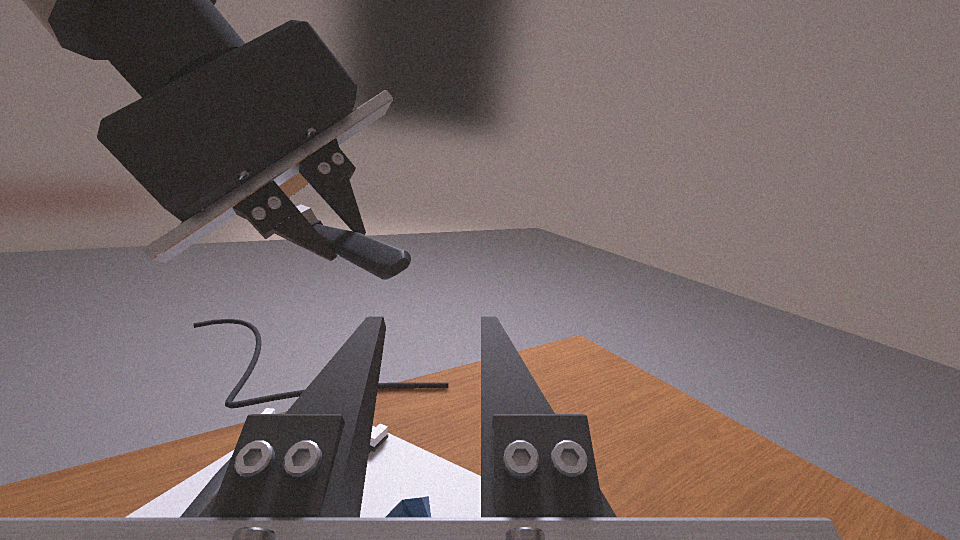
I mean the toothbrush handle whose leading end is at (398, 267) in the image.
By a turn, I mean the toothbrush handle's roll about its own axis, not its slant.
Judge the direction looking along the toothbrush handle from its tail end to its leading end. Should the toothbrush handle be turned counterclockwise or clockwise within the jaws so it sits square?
Clockwise
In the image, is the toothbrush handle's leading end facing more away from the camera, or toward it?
Toward
